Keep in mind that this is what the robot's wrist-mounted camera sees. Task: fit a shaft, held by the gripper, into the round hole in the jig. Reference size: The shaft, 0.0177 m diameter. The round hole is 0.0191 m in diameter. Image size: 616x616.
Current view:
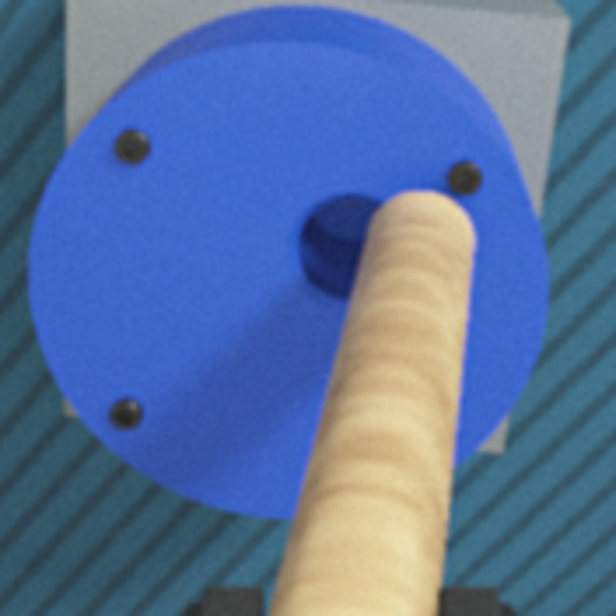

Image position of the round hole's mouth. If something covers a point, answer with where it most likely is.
[351, 253]

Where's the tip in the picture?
[421, 238]

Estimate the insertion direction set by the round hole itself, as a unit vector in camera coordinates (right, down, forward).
[0.00, -0.36, 0.93]

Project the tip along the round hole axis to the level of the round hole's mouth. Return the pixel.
[420, 228]

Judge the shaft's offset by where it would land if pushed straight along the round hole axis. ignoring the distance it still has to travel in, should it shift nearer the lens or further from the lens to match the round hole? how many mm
further from the lens, 4.7 mm

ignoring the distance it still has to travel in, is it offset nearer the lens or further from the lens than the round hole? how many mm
nearer the lens, 4.7 mm

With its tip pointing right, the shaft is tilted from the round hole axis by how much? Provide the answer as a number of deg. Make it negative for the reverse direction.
7

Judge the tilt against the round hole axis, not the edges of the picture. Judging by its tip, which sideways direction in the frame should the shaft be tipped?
Left

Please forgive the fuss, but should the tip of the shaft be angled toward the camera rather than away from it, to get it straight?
No

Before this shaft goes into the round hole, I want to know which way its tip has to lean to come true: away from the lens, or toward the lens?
Away from the lens
